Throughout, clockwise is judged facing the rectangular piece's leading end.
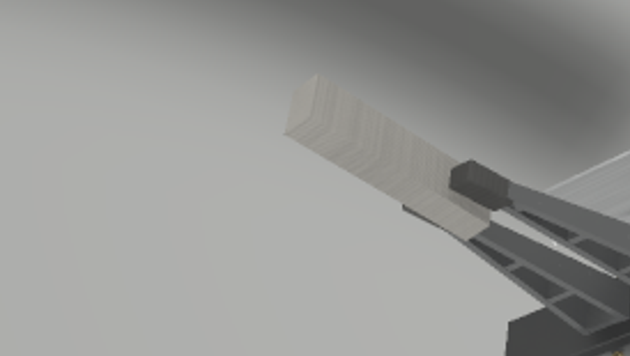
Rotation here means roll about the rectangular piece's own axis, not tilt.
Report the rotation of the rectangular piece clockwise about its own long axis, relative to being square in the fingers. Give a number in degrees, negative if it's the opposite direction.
-10.9
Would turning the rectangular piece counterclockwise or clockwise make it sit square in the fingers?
Clockwise
